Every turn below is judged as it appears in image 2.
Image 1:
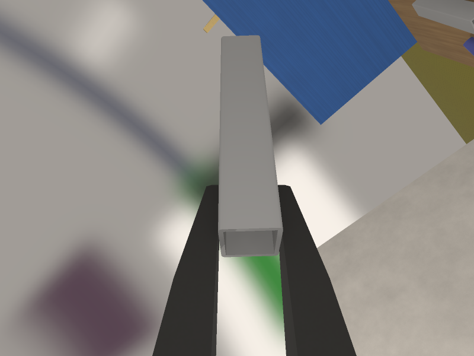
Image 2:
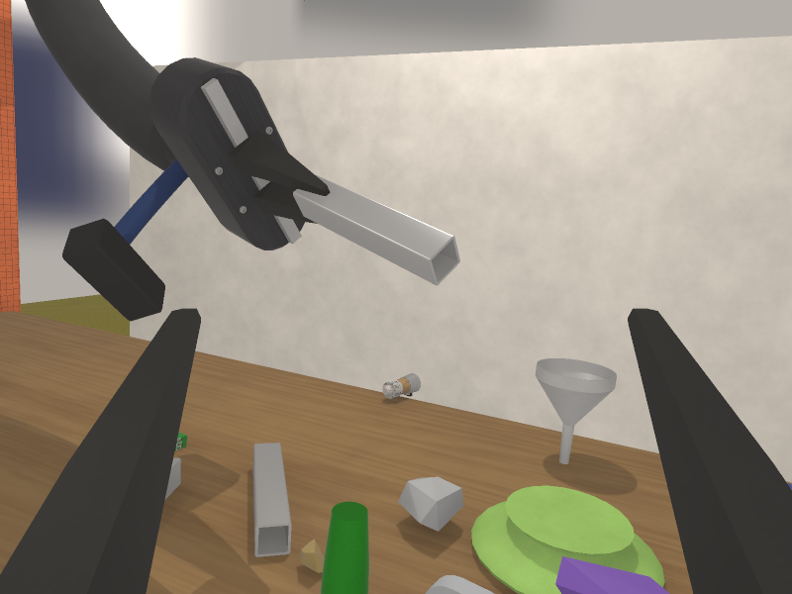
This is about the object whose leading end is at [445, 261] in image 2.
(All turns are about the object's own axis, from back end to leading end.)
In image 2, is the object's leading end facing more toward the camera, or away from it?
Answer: Toward
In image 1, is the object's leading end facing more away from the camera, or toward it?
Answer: Away
